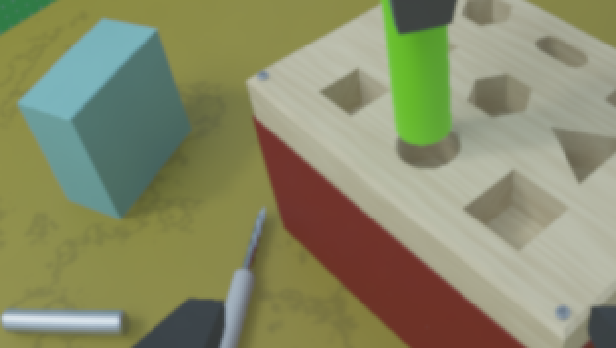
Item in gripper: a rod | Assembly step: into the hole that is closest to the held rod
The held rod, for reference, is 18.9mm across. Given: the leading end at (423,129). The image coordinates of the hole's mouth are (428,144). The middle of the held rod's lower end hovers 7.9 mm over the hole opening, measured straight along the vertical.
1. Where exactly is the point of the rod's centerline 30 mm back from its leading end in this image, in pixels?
(418,59)
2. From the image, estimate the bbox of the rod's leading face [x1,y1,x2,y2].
[401, 114, 445, 144]
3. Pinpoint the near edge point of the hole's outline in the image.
(430,167)
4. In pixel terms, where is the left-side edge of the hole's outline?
(397,146)
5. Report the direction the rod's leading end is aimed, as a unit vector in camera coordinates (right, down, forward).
[0.08, 0.71, 0.69]
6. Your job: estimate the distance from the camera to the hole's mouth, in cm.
25.6 cm
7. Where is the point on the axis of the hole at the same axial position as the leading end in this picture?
(427,128)
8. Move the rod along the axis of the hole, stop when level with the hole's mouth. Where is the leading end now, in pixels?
(424,145)
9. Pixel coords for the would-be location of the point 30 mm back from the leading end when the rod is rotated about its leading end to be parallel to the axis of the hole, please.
(418,59)
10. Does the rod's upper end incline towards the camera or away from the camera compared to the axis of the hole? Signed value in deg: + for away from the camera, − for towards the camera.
0
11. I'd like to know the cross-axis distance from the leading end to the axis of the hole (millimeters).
1.4 mm
